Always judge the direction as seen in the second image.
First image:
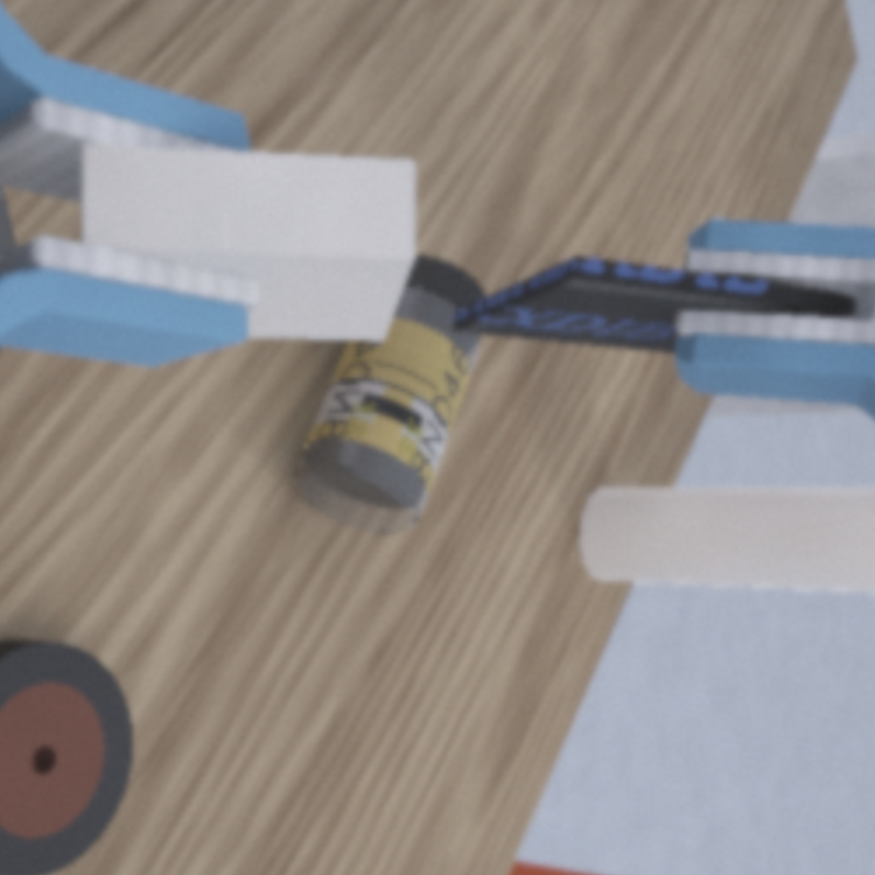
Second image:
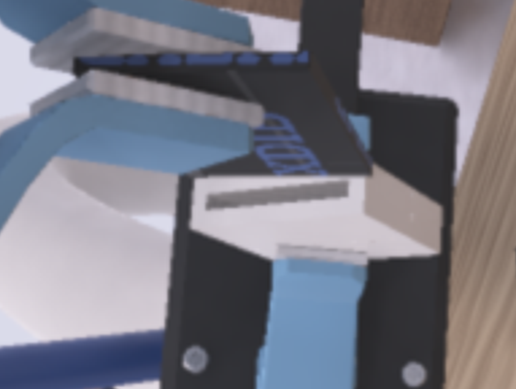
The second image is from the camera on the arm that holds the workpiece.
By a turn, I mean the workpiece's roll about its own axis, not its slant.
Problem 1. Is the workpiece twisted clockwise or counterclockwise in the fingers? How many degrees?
clockwise, 2°
